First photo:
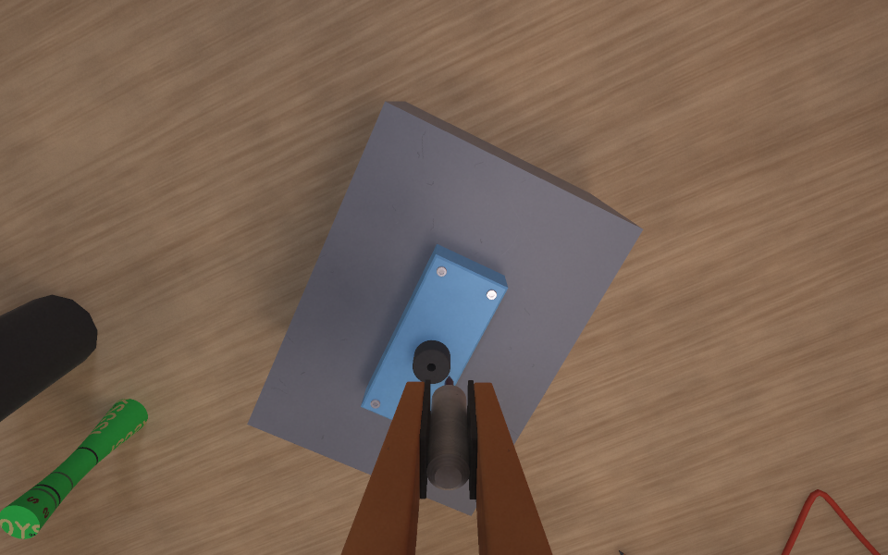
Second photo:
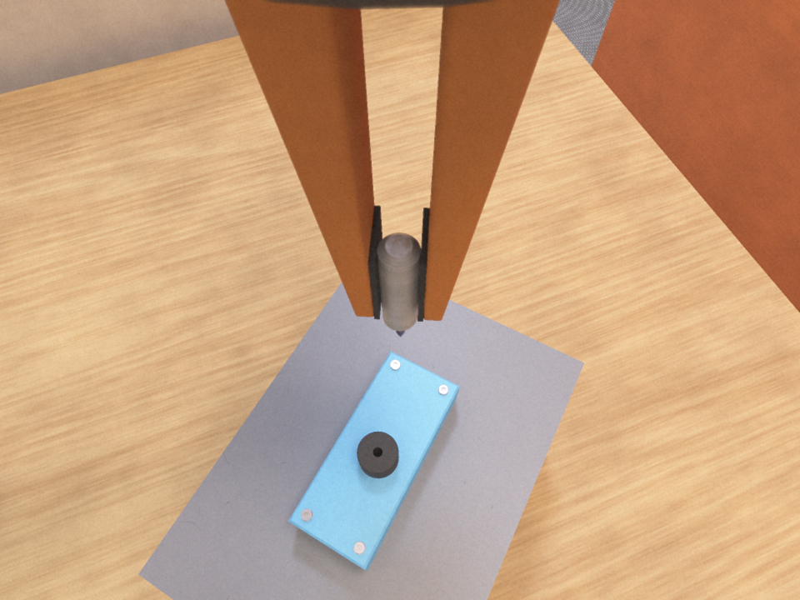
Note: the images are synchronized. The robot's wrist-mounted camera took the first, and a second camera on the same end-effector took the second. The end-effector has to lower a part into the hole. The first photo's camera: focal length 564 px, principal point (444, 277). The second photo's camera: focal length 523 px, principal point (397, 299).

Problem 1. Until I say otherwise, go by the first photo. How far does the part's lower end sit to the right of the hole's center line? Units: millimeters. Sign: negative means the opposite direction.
7

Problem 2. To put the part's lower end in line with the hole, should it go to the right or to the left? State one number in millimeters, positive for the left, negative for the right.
7

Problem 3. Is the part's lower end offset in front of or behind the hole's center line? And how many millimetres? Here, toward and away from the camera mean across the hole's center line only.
in front, 25 mm

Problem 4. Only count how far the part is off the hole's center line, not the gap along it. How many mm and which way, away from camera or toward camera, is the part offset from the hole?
25 mm toward the camera.

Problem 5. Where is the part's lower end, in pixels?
(449, 376)

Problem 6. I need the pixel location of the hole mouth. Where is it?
(431, 367)

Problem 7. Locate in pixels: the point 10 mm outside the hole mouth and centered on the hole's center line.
(430, 378)

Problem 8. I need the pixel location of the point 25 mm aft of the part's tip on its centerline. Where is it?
(448, 417)

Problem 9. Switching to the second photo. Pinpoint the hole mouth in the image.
(377, 452)

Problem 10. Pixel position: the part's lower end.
(400, 336)

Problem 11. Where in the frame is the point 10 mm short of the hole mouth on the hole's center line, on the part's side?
(376, 446)

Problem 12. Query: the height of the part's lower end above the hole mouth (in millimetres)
57 mm

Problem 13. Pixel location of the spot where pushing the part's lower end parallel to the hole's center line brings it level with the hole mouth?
(401, 392)

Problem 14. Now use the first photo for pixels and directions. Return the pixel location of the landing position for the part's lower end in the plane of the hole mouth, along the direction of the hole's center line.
(450, 313)

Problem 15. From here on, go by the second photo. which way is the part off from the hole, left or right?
right
